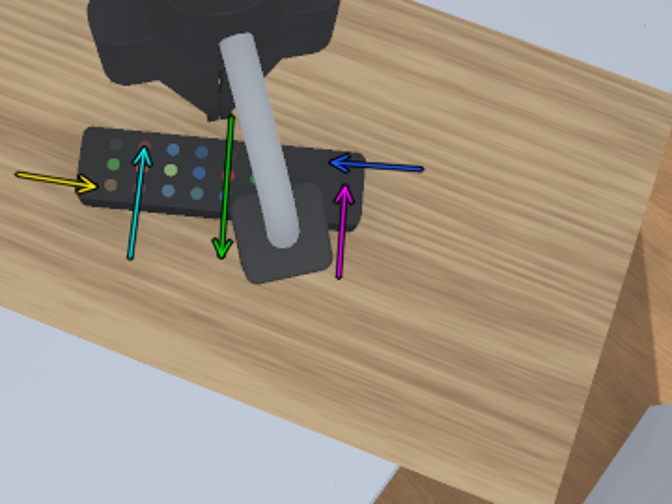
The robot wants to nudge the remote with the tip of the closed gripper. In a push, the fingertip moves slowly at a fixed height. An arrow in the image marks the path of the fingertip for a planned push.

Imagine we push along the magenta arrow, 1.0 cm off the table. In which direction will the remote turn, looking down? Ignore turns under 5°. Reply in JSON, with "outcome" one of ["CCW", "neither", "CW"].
{"outcome": "CCW"}
